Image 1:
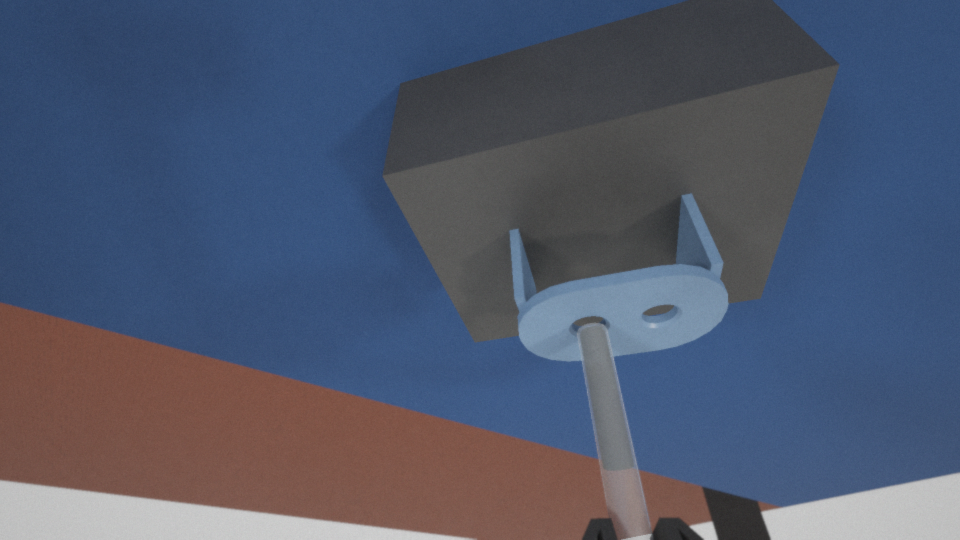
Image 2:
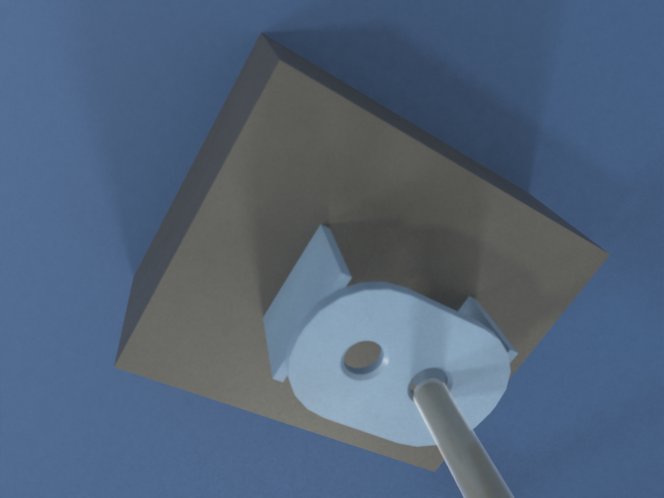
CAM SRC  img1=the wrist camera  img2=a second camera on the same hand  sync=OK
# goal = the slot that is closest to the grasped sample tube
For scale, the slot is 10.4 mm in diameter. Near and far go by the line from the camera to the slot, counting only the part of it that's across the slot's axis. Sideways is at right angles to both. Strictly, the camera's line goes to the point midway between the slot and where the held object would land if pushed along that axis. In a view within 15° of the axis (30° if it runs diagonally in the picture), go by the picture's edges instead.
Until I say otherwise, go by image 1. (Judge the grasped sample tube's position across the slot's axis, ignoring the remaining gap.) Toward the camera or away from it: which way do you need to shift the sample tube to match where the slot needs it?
Away
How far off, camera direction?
0.8 mm too close to the camera.
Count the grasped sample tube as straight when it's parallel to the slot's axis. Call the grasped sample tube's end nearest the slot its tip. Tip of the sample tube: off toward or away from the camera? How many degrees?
Toward, 2°
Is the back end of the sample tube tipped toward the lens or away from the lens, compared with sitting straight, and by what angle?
Away from the lens, 2°
